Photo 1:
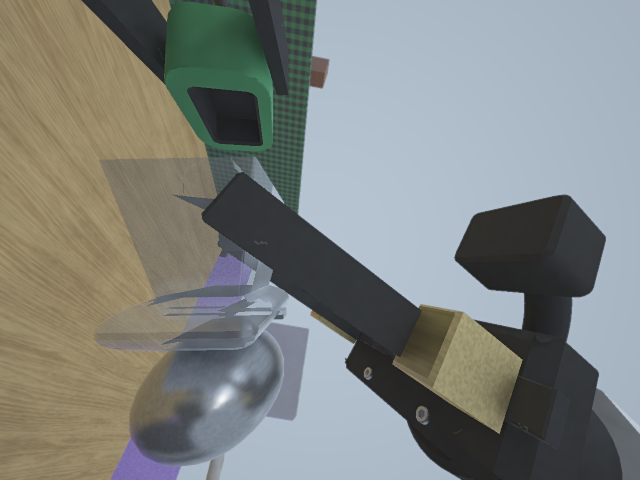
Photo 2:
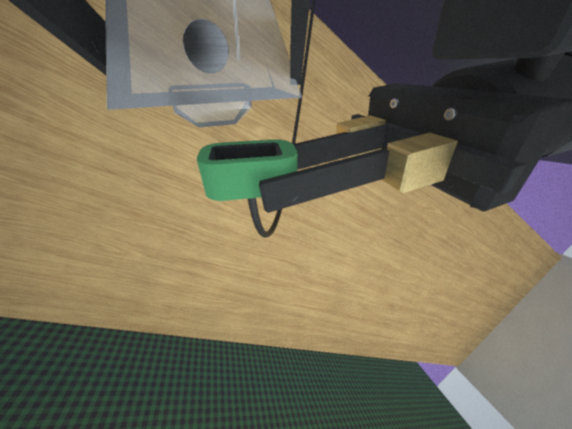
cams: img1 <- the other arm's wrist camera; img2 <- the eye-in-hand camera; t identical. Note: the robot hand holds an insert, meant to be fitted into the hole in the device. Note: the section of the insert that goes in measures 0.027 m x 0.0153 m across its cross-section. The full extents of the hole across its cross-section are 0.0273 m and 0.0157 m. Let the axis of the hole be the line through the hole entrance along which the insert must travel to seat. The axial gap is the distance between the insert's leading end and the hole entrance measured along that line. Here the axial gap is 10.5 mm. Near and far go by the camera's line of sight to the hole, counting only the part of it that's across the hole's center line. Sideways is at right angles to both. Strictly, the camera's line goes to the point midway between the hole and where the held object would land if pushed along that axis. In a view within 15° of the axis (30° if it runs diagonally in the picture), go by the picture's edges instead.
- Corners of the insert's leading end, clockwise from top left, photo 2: [197, 122], [233, 119], [236, 124], [197, 127]
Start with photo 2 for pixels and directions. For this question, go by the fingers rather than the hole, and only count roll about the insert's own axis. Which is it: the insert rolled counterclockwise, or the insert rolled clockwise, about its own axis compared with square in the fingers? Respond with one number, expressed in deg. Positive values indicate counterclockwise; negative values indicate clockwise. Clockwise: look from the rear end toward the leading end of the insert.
20
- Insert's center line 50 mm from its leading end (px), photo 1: [223, 315]
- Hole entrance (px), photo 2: [245, 150]
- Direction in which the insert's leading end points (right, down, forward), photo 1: [-0.02, -0.99, 0.10]
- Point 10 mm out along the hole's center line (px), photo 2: [242, 125]
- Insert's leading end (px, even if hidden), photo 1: [227, 167]
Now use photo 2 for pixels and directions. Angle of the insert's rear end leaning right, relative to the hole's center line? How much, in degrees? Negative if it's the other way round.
0
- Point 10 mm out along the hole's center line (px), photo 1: [231, 153]
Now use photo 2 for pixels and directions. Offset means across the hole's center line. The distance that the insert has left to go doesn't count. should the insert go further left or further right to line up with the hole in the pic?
further right
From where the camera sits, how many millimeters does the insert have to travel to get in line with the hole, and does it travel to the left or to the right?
10.0 mm, to the right
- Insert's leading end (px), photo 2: [216, 123]
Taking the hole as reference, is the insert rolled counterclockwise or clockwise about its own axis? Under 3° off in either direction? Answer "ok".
Counterclockwise
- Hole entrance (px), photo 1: [231, 122]
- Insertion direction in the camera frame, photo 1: [-0.02, -0.99, 0.10]
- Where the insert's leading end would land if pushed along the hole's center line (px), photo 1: [227, 138]
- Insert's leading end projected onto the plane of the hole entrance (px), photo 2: [221, 149]
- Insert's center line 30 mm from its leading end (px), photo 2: [198, 23]
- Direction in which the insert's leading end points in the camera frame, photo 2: [0.01, 0.81, 0.59]
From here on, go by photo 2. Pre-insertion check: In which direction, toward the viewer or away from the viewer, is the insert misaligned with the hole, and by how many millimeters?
Away from the viewer, 4.0 mm
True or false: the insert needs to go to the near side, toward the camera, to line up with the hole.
True
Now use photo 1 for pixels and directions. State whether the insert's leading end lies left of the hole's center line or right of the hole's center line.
Left
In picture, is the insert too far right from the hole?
No
